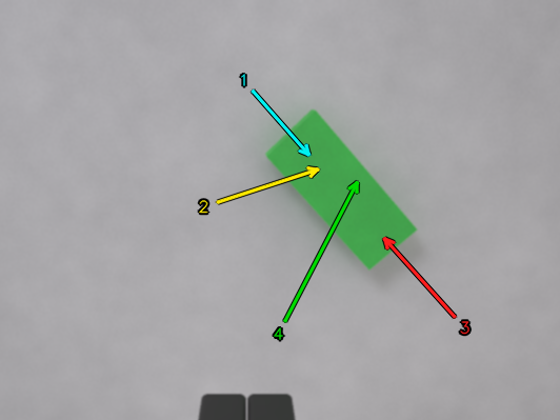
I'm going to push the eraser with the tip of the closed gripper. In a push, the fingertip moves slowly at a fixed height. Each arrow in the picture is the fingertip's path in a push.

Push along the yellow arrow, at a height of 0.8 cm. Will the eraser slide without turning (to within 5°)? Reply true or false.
false
